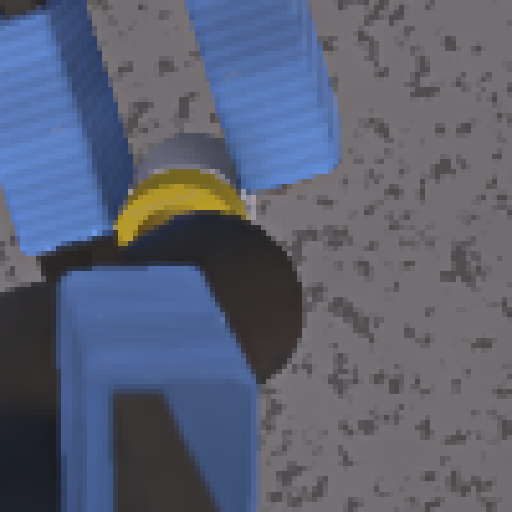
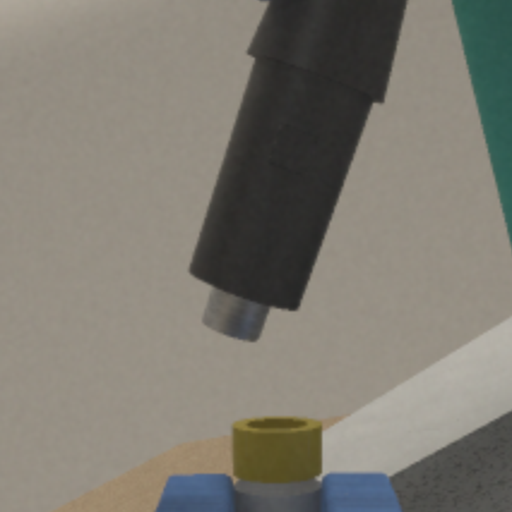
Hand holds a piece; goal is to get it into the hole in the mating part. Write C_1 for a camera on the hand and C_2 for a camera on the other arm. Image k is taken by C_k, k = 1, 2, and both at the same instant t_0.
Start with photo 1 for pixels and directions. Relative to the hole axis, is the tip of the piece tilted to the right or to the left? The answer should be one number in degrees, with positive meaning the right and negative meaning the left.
+20.5
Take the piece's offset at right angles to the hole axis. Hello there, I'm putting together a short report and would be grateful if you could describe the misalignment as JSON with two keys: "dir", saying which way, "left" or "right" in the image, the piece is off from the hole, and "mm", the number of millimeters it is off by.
{"dir": "right", "mm": 5.9}
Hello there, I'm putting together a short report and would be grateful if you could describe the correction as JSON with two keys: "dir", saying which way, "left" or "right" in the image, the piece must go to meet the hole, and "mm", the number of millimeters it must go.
{"dir": "left", "mm": 5.9}
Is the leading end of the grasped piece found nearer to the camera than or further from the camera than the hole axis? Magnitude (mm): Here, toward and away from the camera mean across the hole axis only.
Nearer, 1.8 mm
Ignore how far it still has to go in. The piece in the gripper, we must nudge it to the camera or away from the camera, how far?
Away from the camera, 1.8 mm.
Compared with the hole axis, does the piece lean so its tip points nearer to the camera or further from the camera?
Nearer
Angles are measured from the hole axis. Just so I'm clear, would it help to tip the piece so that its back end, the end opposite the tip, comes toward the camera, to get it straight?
Yes
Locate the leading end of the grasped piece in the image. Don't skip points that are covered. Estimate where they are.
(243, 283)
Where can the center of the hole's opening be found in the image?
(178, 251)
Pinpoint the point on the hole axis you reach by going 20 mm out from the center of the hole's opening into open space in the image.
(162, 316)
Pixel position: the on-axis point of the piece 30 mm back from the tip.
(76, 391)
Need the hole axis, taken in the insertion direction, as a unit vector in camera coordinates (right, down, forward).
[0.23, -0.33, 0.91]
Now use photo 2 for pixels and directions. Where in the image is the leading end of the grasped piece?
(229, 330)
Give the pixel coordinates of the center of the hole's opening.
(276, 424)
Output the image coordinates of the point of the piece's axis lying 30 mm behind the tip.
(308, 99)
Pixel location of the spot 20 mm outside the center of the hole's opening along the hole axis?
(275, 272)
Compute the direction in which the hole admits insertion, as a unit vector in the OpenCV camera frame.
[0.02, 0.96, 0.27]
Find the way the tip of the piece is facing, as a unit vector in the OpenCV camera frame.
[-0.32, 0.88, 0.35]
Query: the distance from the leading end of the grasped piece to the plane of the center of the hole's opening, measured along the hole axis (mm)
12.5 mm
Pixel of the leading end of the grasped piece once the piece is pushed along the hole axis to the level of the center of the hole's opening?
(232, 423)
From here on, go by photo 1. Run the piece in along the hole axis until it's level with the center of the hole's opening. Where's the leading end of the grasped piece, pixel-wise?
(248, 244)
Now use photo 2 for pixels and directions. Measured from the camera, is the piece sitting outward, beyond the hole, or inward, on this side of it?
Outward
